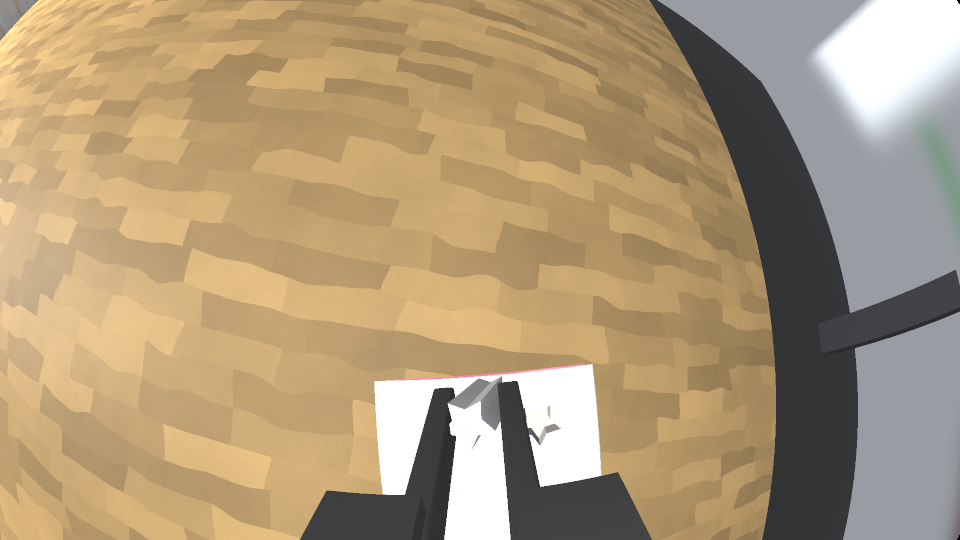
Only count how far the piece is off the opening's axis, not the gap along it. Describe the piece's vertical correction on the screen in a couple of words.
Move it down

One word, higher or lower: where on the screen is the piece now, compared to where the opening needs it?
higher

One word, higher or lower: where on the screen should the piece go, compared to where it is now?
lower

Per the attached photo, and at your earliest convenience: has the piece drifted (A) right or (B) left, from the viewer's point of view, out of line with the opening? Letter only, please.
B

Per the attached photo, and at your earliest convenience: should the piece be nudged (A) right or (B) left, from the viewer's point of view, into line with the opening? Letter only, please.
A

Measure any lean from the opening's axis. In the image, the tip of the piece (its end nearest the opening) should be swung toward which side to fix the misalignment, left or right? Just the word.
left

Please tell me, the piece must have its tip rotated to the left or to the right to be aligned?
To the left.

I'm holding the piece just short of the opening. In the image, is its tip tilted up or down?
Up
